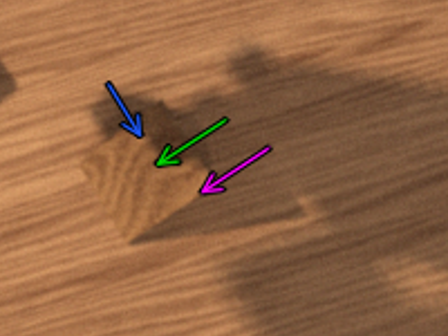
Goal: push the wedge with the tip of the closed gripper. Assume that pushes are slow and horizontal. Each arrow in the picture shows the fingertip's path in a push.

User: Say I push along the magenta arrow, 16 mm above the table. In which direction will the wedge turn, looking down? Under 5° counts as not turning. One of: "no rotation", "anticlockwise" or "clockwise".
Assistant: clockwise
